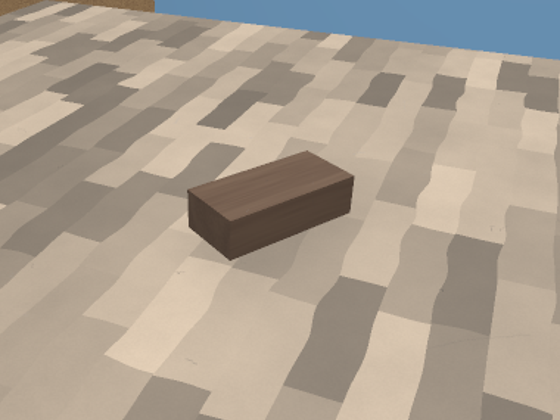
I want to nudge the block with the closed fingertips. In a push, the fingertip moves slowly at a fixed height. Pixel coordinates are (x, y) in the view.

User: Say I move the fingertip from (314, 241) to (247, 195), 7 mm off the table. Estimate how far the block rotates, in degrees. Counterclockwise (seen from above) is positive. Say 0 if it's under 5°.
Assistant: -36
